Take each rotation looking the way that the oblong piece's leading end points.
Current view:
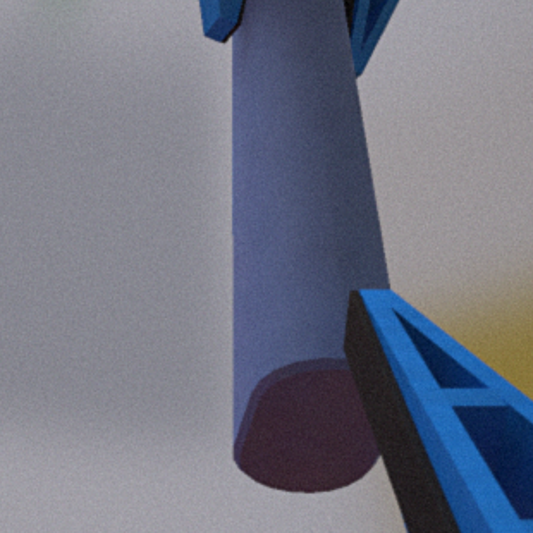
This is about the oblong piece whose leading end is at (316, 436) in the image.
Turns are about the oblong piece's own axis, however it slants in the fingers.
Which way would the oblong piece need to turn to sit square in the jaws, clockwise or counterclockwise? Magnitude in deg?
Counterclockwise, 17°
